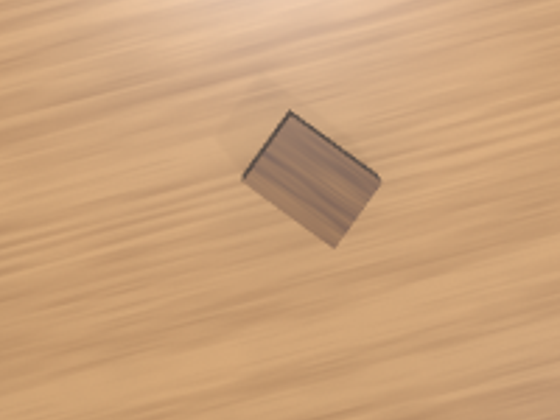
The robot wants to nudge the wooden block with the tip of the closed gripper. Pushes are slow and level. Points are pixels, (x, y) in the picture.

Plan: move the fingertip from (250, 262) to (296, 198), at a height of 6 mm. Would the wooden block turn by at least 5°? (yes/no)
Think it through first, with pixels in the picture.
In the picture, it goes mostly up.
The center of mass is at (311, 178).
The push's line passes through the center of mass.
Pushing up, through the center of mass, slides it with almost no turn.
Answer: no
